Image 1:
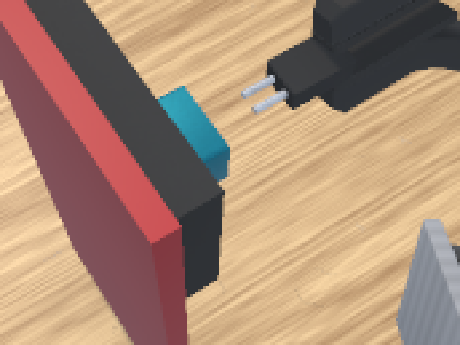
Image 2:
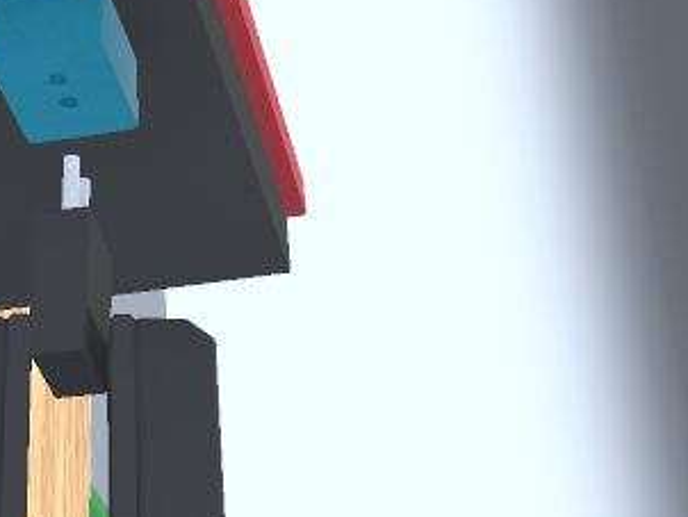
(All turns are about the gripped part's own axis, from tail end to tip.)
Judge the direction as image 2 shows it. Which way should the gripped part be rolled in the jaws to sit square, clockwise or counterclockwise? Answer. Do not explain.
Clockwise
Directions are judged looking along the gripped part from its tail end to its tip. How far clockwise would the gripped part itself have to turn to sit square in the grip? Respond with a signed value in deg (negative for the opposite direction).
+15
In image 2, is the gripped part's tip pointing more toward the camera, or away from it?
Away
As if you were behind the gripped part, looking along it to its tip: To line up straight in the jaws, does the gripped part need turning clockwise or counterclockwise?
Clockwise
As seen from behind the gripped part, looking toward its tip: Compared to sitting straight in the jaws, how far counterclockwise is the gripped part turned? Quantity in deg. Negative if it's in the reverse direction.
+15
